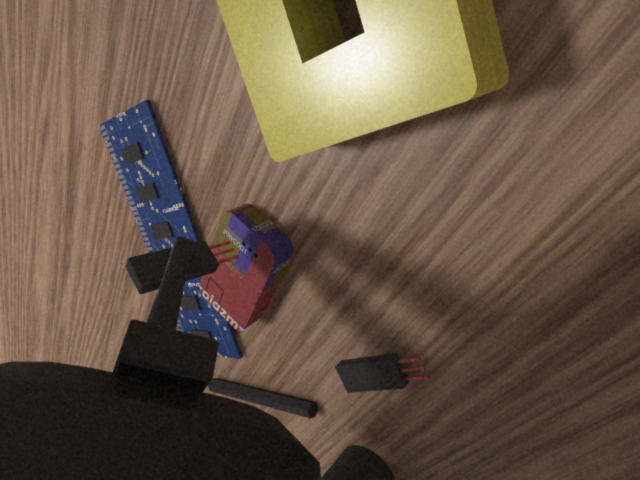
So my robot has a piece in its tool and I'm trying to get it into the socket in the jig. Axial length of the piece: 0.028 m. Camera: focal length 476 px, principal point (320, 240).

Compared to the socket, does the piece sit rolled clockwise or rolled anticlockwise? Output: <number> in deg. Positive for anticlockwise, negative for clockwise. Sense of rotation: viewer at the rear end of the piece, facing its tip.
-6
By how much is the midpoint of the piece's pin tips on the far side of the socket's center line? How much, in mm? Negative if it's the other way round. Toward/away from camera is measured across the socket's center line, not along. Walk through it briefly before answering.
Tip at (233, 249), socket at (249, 249)
Gap along the axis ≈ 4.1 mm
Pushed straight in, it lands at (244, 244)
Its miss has a component of 2.3 px further from the camera
Scale that way ≈ 2.23 px/mm
Offset = 2.3 / 2.23 = 1.0 mm
Final answer: 1.0
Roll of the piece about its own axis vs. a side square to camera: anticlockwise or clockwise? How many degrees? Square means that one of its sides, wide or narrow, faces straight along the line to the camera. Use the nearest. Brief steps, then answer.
Across its tip, its midline runs from (228, 241) to (238, 257)
Square to the camera, that would run from (230, 239) to (236, 259)
So it's rolled about 30° anticlockwise
Final answer: Anticlockwise, 30°
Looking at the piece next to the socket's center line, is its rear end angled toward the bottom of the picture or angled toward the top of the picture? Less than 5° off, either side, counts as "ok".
Up
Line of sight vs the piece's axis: 59°
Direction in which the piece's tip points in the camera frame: [0.72, -0.21, 0.67]
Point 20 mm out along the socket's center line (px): (194, 278)
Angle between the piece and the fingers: 51°
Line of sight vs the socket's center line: 51°
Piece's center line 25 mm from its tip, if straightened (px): (157, 287)
